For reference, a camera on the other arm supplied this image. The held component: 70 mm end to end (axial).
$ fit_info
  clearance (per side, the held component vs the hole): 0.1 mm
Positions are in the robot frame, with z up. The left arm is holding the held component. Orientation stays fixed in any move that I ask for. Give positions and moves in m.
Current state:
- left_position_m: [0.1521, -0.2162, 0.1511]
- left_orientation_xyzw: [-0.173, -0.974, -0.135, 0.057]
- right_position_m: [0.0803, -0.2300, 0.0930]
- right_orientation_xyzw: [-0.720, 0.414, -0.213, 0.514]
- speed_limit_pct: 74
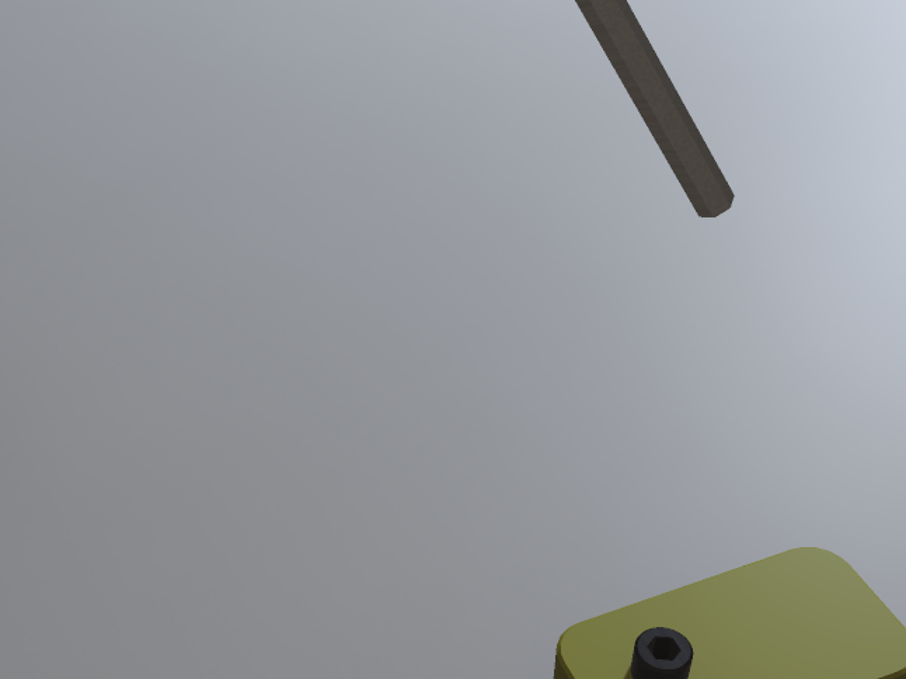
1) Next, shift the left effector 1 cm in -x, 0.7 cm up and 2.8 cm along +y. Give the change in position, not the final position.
[-0.0100, 0.0280, 0.0070]
